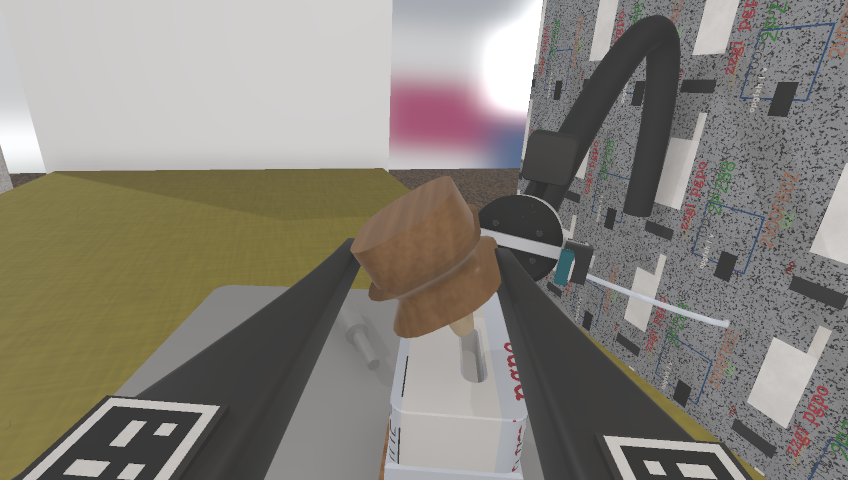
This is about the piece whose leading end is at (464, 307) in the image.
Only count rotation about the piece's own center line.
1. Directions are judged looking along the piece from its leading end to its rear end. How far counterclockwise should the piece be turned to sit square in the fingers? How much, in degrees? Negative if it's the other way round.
-1
